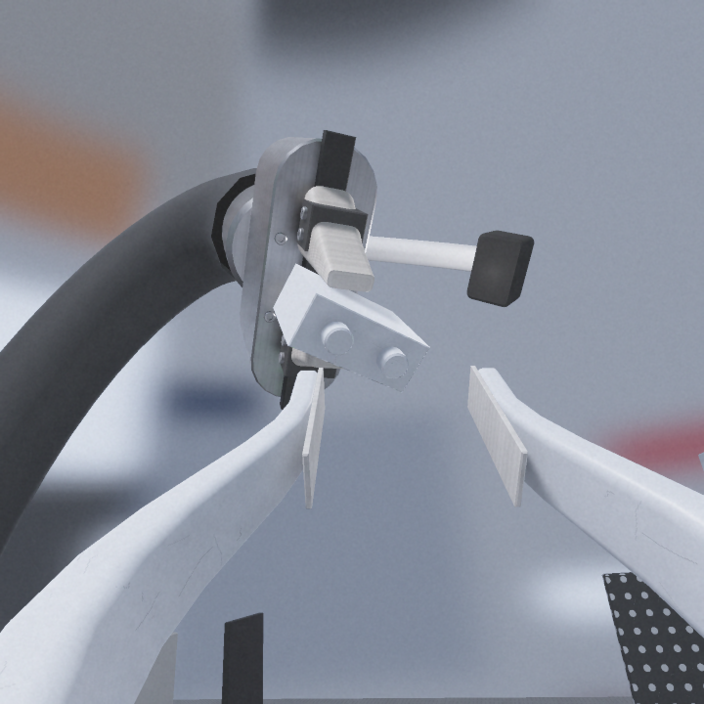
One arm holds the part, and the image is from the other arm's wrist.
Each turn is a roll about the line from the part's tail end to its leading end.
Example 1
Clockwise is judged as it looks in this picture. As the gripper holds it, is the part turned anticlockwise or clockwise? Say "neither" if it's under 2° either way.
clockwise
